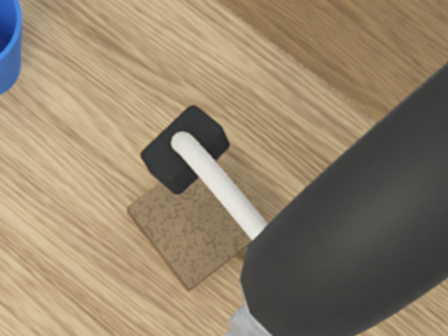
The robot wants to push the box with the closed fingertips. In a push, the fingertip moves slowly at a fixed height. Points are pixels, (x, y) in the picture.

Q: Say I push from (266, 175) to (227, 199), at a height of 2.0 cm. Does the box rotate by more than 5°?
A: No.
